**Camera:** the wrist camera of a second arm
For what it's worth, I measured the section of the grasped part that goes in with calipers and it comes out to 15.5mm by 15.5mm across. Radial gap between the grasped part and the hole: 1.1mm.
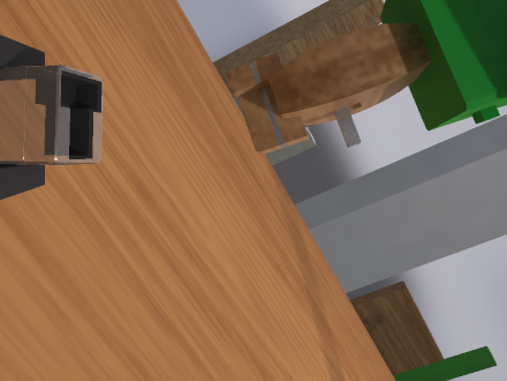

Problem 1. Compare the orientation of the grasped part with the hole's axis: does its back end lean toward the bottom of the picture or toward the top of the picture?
up
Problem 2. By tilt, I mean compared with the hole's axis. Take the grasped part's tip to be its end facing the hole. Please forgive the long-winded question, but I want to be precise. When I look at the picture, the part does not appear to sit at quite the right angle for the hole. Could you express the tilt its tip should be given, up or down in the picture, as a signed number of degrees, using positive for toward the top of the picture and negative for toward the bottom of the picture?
+20°
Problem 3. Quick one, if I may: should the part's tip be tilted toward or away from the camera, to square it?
Away
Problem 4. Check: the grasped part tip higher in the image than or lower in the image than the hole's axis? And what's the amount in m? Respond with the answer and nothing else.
0.0000 m
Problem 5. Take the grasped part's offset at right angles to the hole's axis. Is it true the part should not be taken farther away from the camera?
No
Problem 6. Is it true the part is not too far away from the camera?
Yes
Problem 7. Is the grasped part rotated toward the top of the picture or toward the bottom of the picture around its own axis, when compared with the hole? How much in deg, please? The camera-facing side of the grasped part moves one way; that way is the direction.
3 degrees up
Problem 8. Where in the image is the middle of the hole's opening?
(82, 117)
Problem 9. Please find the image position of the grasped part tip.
(245, 116)
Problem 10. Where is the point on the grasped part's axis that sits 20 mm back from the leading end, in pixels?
(346, 79)
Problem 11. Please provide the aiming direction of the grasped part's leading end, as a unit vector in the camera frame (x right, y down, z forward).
[-0.91, 0.34, 0.22]
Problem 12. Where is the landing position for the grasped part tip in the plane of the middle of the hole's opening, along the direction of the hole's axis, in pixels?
(66, 117)
